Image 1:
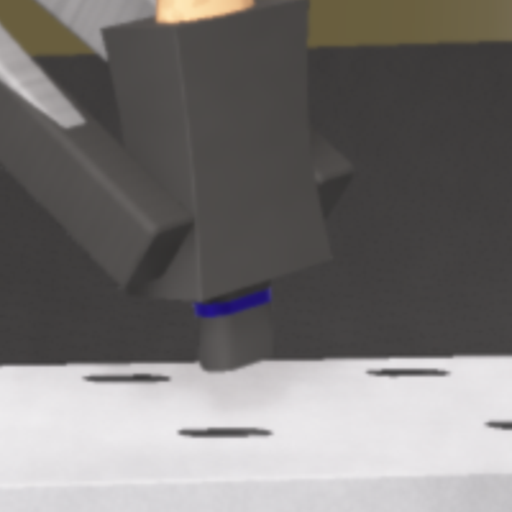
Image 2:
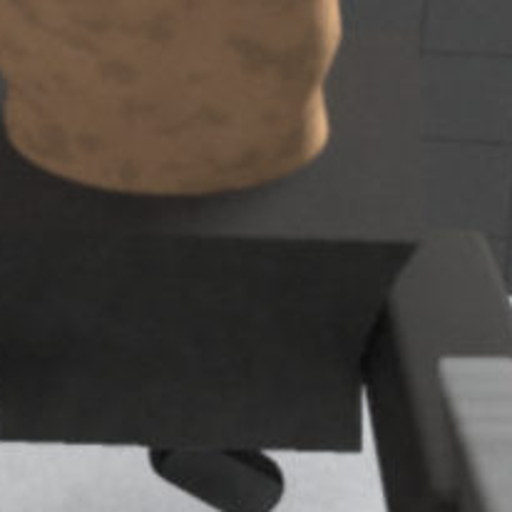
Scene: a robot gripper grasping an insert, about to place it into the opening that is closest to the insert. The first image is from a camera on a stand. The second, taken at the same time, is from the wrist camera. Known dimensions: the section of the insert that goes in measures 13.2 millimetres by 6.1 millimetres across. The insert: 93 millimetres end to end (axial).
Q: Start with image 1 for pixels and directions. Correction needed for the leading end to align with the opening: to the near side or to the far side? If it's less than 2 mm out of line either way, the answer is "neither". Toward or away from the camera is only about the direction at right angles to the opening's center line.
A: neither
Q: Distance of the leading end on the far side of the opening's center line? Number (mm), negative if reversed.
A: 1
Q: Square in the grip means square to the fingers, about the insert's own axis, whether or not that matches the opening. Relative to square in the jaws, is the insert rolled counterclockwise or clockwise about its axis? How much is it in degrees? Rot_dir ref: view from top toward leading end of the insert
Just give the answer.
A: 2 degrees clockwise
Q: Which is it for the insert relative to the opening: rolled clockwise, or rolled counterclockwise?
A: counterclockwise
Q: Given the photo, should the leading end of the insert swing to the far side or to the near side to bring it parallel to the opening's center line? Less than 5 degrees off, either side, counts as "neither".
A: neither
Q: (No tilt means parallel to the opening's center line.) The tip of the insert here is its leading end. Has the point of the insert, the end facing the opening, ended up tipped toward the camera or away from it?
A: Away from it
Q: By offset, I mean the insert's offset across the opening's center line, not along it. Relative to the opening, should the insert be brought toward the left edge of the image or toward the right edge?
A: It should be brought toward the left edge.
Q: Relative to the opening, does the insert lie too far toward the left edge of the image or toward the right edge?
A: It lies too far toward the right edge.
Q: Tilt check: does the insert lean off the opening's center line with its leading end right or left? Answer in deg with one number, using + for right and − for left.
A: 7
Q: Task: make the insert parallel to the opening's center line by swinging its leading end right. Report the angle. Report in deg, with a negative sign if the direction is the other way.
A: -7
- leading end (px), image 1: (238, 362)
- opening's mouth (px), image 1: (224, 432)
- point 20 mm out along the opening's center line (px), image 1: (230, 291)
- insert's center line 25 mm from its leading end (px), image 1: (222, 186)
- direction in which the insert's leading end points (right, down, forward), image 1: [0.12, 0.98, 0.16]
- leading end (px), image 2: (186, 417)
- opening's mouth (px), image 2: (215, 467)
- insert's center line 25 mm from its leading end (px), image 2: (178, 302)
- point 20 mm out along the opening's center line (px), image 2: (184, 379)
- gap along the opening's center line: 10 mm
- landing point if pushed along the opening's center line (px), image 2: (201, 459)
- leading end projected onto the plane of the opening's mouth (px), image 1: (235, 432)
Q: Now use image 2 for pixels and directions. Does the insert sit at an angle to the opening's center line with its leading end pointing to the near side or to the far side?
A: far side
